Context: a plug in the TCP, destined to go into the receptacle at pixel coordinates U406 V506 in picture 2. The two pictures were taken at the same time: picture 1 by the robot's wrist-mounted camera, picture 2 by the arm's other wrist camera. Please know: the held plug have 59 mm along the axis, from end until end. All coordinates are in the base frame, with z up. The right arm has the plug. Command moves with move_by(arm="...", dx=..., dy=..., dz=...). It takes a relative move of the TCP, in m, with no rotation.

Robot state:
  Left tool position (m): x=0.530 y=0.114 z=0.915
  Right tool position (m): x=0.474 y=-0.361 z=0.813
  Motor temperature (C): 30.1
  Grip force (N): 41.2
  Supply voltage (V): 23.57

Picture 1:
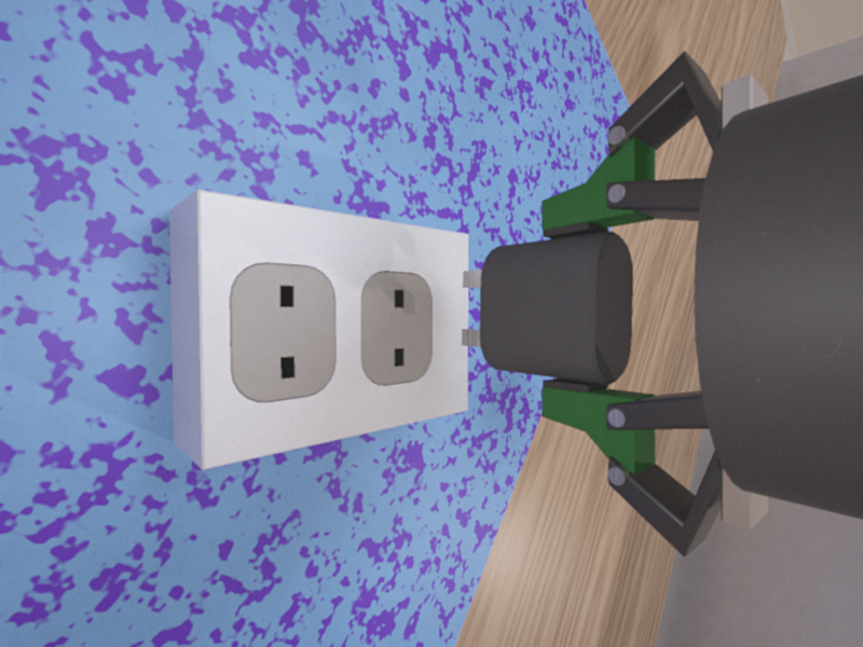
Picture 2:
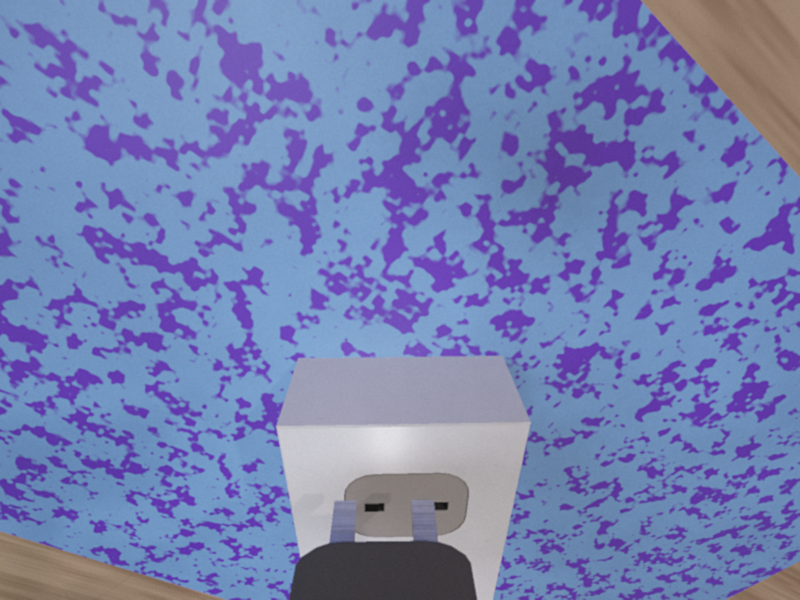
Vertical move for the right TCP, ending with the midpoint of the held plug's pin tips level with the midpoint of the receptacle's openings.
move_by(arm="right", dx=0.000, dy=0.000, dz=-0.014)
